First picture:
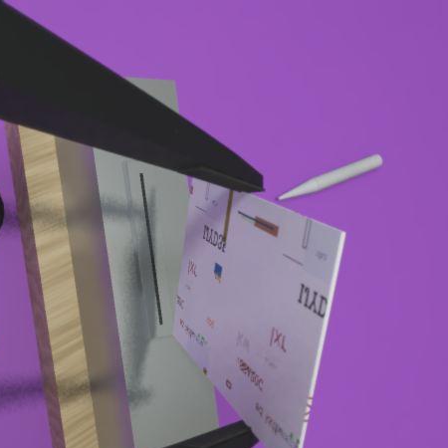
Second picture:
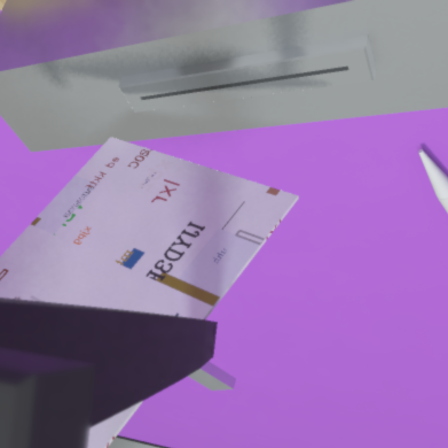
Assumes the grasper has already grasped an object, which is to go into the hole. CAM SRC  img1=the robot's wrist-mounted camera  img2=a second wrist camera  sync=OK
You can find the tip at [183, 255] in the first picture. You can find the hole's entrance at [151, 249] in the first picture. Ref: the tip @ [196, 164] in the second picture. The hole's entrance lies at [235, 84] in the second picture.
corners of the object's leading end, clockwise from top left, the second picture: [115, 137], [292, 193], [293, 196], [116, 140]
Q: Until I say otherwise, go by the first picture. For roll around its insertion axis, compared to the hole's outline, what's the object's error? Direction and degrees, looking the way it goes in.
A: Clockwise 8.2°
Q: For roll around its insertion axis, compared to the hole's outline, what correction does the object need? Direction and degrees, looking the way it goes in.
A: Counterclockwise 8.2°
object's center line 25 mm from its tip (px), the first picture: [210, 277]
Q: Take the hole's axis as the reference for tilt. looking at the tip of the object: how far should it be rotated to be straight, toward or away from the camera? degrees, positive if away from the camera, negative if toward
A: -11.1°
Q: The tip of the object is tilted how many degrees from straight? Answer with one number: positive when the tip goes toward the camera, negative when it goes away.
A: -11.1°
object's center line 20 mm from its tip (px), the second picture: [147, 222]
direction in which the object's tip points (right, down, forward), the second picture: [0.62, -0.73, 0.30]
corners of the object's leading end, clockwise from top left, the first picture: [192, 176], [195, 176], [175, 329], [172, 329]
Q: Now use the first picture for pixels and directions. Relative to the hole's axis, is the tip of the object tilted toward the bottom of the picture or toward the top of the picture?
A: up
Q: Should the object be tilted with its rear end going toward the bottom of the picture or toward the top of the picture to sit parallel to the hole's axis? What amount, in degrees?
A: 16.8° up
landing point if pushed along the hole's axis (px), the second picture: [220, 86]
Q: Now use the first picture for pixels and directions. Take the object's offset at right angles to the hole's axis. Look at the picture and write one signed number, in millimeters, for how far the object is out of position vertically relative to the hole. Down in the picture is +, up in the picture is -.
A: +3.7 mm
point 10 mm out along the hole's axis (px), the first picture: [163, 247]
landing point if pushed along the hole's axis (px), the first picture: [152, 260]
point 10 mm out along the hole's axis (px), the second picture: [225, 115]
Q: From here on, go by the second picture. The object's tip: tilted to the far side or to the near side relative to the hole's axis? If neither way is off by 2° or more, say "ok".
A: ok
